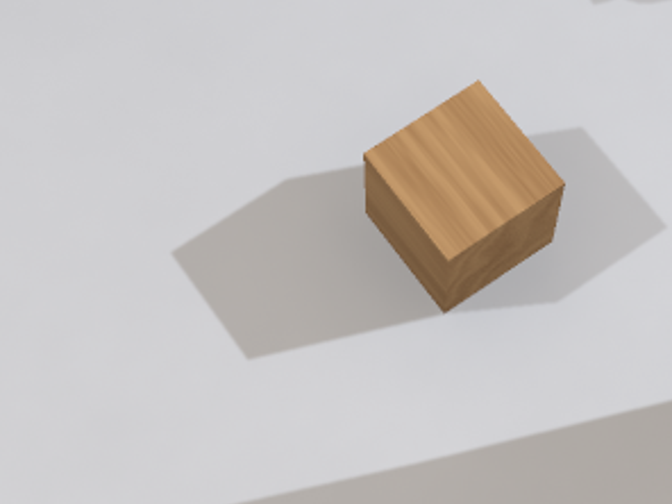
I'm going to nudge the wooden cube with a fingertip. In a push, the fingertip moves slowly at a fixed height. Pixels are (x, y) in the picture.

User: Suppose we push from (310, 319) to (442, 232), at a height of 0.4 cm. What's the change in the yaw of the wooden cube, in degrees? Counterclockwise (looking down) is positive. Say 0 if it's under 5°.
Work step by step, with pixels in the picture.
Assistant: In the picture, it goes mostly right.
The center of mass is at (461, 198). Projected to the push's height, it's at (459, 222).
The push's line passes through the center of mass.
Pushing right, through the center of mass, slides it with almost no turn.
Answer: 0
